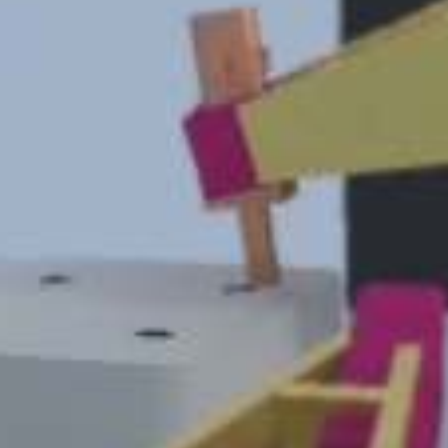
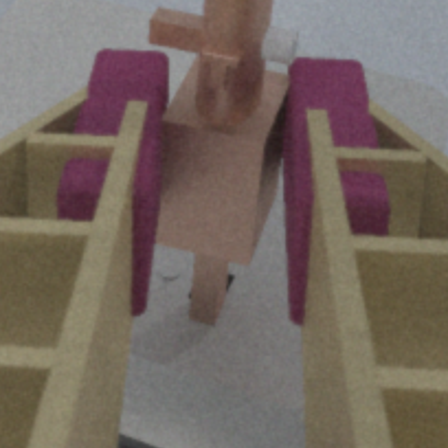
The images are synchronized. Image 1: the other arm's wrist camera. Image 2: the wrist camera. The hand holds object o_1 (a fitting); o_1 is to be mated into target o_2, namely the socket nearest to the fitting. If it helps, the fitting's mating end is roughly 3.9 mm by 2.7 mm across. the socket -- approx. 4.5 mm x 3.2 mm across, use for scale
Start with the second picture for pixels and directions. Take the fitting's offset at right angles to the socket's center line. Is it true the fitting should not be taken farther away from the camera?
No
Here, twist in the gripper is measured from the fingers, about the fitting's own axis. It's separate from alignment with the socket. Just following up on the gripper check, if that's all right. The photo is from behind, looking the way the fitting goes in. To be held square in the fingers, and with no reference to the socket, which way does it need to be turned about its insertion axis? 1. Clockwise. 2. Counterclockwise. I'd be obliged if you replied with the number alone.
2
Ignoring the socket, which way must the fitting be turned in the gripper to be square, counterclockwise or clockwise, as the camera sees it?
It must be turned counterclockwise in the gripper.
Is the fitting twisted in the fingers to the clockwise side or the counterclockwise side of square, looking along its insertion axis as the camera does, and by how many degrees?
the clockwise side, 13 degrees
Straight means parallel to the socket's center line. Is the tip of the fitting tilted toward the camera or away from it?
toward
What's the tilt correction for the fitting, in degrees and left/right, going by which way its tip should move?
3° right
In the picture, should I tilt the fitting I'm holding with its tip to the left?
No
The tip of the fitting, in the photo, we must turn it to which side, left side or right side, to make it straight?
right
